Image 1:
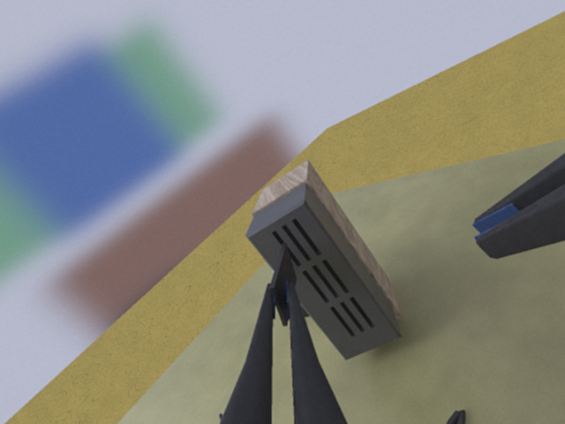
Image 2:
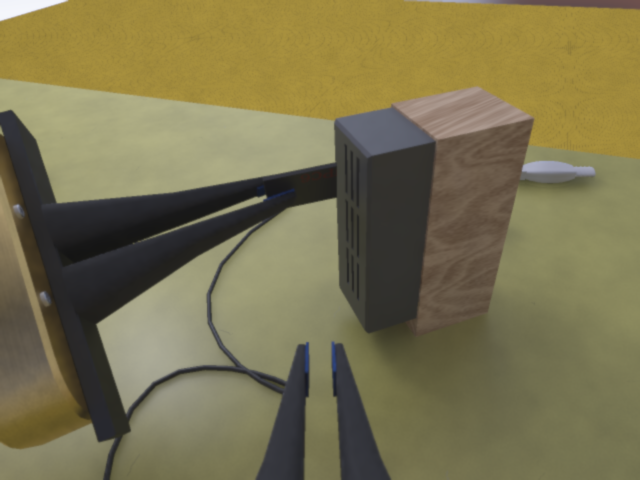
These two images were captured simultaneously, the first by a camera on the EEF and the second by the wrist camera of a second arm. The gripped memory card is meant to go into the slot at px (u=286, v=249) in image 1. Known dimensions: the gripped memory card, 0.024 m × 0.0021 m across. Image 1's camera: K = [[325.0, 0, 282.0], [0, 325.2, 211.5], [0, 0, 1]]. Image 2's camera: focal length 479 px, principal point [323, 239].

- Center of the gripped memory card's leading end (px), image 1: [289, 261]
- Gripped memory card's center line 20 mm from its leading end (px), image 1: [283, 288]
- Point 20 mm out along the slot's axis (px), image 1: [283, 270]
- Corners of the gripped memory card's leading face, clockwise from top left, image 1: [282, 243], [286, 242], [296, 278], [293, 278]
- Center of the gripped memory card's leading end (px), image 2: [336, 180]
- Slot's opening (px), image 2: [346, 169]
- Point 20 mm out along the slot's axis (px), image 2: [303, 179]
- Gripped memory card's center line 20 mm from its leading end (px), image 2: [292, 189]
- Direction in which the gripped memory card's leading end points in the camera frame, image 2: [0.97, -0.21, 0.10]
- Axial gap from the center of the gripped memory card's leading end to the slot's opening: 4 mm
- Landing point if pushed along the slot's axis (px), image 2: [345, 178]
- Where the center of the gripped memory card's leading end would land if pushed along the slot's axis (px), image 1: [290, 257]

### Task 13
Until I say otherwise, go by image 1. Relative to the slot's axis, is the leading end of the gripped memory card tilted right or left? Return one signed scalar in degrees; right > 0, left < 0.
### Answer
3.8

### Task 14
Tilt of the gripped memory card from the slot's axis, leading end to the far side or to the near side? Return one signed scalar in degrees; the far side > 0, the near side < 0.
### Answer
-8.5

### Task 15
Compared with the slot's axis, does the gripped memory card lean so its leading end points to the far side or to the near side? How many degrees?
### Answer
8.5 deg to the near side

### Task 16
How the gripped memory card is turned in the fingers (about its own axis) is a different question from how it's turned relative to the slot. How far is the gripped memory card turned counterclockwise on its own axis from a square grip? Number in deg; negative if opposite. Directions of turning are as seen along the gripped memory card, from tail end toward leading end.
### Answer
13.6

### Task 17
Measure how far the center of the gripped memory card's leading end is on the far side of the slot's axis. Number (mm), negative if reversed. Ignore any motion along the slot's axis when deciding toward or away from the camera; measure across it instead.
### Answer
5

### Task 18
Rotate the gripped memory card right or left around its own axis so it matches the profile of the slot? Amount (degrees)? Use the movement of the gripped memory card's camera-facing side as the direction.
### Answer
22.2 deg left

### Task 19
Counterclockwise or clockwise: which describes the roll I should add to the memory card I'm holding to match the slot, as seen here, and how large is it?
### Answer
Counterclockwise, 22.2°.

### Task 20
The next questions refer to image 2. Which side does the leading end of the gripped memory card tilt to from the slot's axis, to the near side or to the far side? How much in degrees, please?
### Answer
9.2 deg to the near side

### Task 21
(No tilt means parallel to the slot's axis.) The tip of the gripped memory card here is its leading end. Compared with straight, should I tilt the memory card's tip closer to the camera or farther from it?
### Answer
Farther from the camera.
